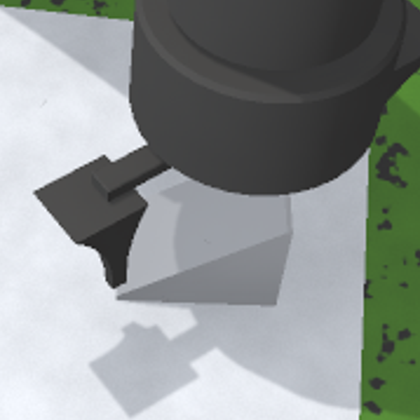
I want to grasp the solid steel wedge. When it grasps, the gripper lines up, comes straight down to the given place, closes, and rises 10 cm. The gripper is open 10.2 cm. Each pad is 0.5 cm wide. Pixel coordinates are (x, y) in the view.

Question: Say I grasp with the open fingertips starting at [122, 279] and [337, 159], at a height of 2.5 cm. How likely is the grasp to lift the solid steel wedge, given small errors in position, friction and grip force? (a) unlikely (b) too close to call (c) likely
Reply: a
